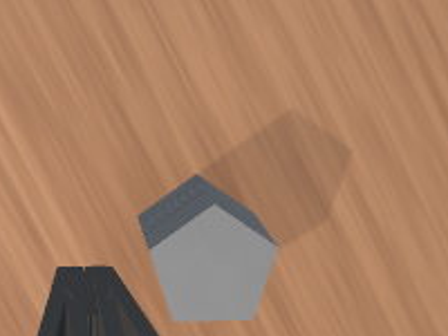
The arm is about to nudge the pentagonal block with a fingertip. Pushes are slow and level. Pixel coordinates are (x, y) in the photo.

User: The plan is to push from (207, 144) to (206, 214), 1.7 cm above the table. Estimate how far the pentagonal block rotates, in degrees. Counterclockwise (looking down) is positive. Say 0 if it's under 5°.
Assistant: 0
